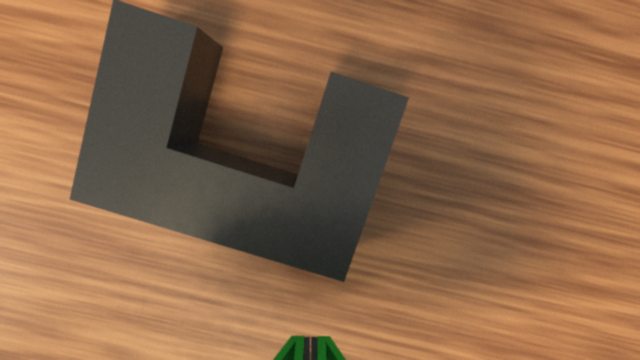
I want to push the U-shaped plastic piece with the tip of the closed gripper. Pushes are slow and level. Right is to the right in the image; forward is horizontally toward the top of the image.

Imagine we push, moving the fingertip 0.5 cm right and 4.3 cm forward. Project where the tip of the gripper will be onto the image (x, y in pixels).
(325, 224)

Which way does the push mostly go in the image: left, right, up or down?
up

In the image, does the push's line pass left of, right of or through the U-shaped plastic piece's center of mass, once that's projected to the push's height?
Right of it

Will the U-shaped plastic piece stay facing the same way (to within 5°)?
No.

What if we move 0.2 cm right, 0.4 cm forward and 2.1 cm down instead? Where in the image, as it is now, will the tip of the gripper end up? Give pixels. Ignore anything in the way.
(317, 305)
